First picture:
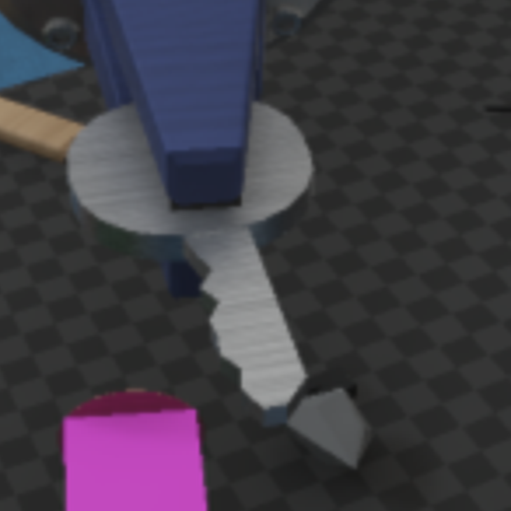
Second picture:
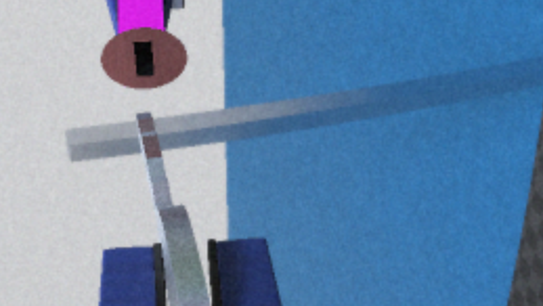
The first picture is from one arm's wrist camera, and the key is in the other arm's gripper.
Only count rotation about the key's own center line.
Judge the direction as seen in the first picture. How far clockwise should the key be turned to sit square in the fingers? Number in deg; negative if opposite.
0
